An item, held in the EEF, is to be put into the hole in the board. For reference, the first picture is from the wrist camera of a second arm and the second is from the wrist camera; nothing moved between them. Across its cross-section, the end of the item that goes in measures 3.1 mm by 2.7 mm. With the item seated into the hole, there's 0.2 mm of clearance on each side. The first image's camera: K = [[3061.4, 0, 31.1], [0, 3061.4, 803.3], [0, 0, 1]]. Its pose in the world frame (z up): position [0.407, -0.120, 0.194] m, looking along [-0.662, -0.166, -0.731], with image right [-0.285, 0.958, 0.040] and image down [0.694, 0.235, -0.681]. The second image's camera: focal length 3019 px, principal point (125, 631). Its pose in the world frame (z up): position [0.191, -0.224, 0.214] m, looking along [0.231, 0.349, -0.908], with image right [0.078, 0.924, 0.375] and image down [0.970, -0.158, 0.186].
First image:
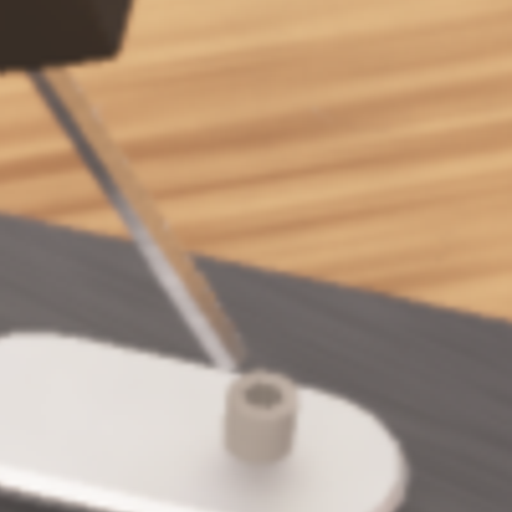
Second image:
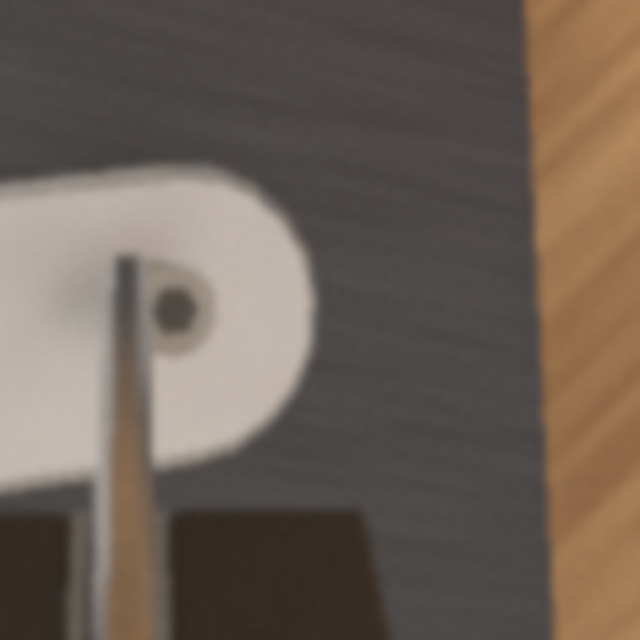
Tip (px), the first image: (232, 357)
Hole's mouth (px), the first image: (263, 395)
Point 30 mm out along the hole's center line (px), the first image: (302, 77)
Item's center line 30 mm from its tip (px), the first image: (80, 123)
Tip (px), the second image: (126, 271)
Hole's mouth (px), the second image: (174, 311)
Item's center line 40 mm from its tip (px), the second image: (123, 603)
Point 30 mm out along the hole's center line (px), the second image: (388, 360)
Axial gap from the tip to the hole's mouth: 0.8 mm
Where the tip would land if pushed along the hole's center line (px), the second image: (122, 270)
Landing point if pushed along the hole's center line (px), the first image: (231, 364)
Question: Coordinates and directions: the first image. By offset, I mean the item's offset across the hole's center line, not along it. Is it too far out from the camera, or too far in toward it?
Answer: Too far out from the camera, 3.5 mm.
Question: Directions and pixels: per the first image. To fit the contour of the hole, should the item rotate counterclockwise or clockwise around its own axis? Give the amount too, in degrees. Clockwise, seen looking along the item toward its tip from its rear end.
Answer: Can't tell exactly from this view: probably between 14.0 deg clockwise and 15.0 deg counterclockwise. A closer look or another angle would help.
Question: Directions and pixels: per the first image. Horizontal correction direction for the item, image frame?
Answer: right
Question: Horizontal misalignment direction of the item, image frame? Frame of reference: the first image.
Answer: left
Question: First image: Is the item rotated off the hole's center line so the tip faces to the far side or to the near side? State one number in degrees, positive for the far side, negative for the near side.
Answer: 16.1
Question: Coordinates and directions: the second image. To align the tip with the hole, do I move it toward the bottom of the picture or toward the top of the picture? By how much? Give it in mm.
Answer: Down, 1.8 mm
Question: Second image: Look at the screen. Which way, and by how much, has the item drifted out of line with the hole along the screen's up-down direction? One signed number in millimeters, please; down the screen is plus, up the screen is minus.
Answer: -1.8 mm
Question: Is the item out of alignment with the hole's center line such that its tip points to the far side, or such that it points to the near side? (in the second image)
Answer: Far side
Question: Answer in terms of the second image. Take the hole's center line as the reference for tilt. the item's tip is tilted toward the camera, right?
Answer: no
